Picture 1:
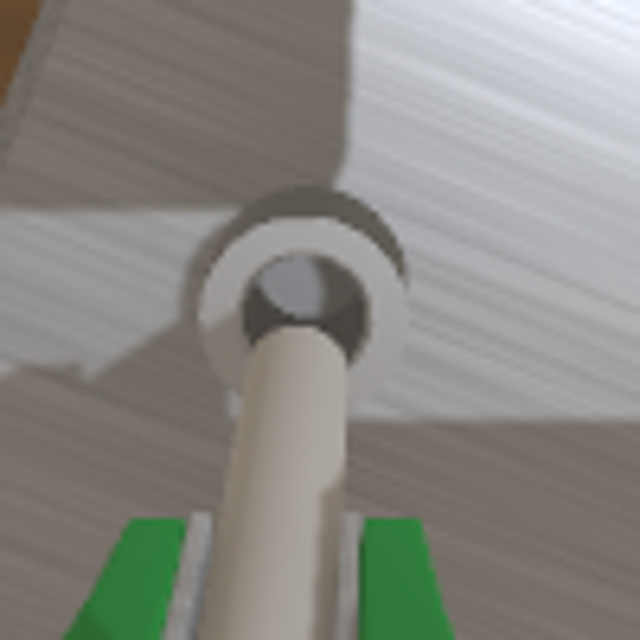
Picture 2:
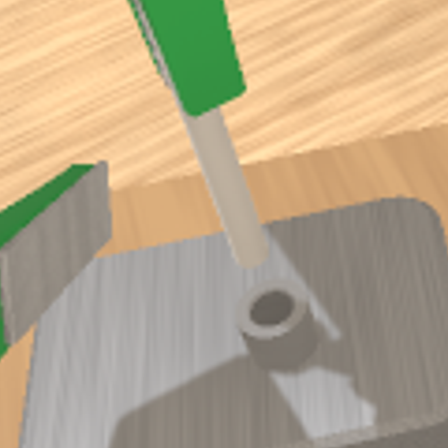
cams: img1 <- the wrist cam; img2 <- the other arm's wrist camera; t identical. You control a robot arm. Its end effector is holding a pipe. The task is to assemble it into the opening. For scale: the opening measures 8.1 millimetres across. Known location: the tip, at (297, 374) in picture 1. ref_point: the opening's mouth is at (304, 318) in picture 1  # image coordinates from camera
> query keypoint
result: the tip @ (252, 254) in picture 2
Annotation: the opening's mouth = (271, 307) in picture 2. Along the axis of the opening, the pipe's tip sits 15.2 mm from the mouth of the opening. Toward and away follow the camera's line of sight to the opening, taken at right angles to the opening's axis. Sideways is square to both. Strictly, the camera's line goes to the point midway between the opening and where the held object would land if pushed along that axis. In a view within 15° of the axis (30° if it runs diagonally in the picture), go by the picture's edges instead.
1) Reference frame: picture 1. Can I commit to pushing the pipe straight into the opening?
Yes. It's lined up and straight, so guide it straight in.
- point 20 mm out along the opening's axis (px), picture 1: (294, 394)
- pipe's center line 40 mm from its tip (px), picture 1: (274, 579)
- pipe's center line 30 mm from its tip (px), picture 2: (208, 132)
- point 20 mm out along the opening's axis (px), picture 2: (246, 236)
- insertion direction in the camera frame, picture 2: [0.10, 0.75, 0.66]
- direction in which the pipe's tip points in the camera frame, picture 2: [0.10, 0.75, 0.66]
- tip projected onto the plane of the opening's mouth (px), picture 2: (271, 307)
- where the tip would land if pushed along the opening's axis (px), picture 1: (304, 318)

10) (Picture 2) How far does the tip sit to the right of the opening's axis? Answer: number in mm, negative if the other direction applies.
0.0
